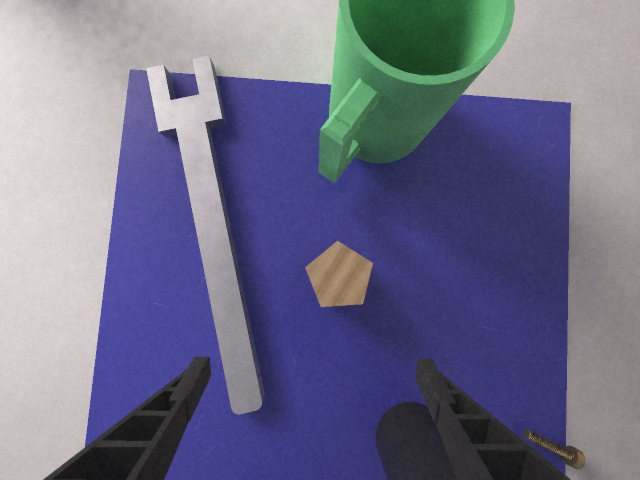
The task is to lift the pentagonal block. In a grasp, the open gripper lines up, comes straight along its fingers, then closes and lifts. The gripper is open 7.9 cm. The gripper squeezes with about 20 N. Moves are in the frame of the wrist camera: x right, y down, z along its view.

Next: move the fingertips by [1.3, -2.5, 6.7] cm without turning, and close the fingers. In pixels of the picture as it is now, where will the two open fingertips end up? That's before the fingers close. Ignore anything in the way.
[270, 280] and [404, 282]

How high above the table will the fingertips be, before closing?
2.1 cm

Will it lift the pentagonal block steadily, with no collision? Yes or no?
Yes

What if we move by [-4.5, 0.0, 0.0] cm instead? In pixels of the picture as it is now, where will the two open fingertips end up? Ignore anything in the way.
[92, 366] and [299, 368]

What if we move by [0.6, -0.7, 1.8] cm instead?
[237, 334] and [417, 336]

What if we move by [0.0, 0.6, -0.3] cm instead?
[208, 384] and [418, 387]
